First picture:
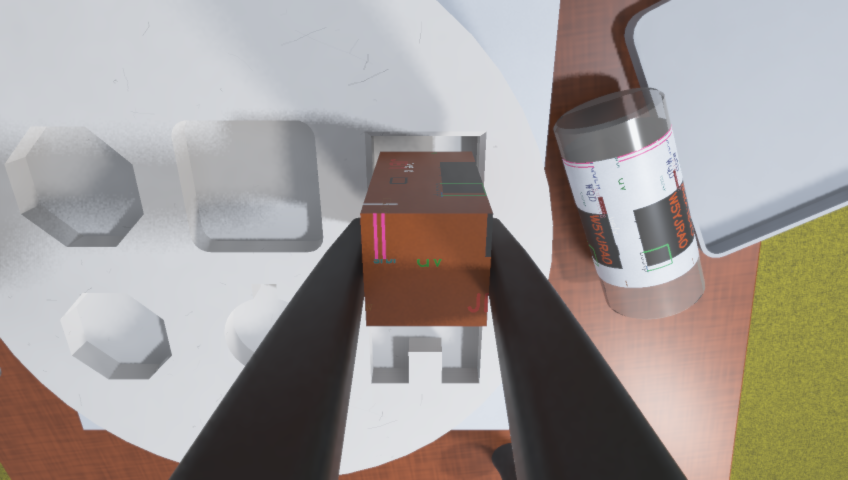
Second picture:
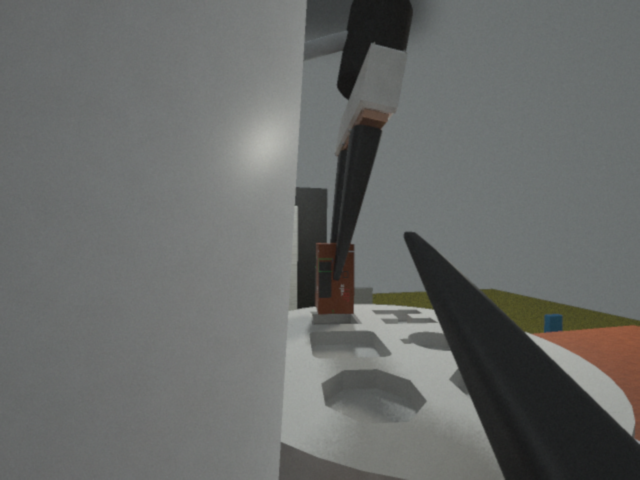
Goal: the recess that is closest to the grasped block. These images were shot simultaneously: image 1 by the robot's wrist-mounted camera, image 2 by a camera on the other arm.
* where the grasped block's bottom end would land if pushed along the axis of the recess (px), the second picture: (333, 317)
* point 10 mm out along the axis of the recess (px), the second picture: (334, 306)
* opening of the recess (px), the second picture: (334, 317)
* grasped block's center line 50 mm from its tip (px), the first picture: (426, 255)

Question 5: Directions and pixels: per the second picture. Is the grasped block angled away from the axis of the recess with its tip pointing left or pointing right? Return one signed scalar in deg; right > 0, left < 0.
0
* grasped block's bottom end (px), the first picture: (425, 194)
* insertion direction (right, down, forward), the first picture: [0.00, -0.40, 0.92]
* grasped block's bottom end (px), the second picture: (333, 309)
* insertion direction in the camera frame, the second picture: [-0.01, 1.00, 0.02]
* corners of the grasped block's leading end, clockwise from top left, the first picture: (380, 151), (471, 151), (468, 235), (383, 235)
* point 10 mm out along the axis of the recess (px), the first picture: (425, 198)
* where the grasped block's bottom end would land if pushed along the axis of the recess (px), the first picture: (425, 188)
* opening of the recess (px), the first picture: (425, 189)
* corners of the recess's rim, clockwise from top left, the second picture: (311, 312), (350, 311), (359, 323), (314, 324)
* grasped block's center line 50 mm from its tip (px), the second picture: (334, 254)

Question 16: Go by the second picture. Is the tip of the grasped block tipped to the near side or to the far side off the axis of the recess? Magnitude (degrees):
0 deg

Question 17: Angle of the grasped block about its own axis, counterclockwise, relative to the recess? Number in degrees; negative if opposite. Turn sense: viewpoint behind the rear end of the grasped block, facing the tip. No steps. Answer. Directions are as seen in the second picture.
0
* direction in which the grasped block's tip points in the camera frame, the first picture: [0.00, -0.40, 0.92]
